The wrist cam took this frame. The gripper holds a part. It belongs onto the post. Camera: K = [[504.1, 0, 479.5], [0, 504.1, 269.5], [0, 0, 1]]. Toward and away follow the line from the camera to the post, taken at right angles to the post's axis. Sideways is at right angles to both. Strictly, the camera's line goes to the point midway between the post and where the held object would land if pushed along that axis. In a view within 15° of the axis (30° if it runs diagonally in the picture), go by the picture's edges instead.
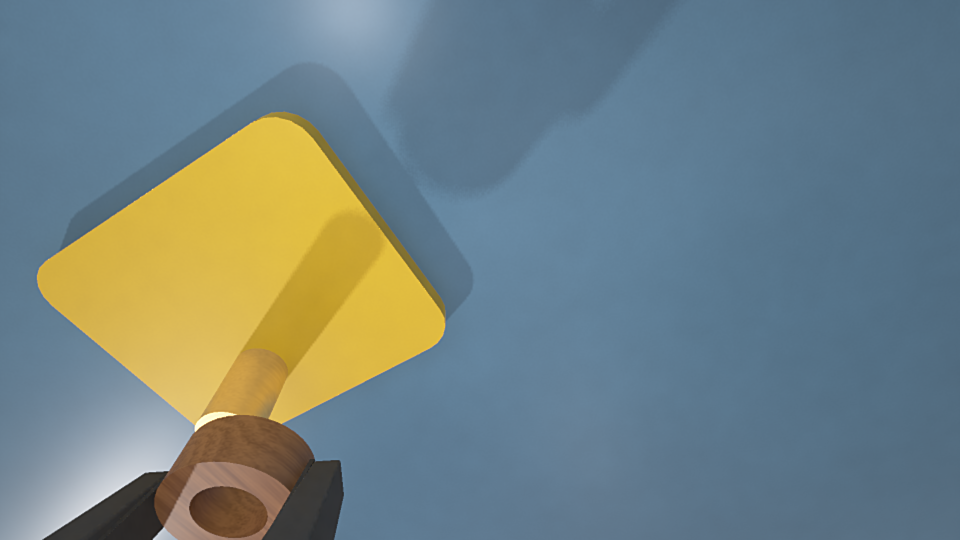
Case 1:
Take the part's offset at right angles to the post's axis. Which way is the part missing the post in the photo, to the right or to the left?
It's missing it to the right.

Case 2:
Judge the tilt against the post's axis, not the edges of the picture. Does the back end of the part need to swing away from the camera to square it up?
Yes
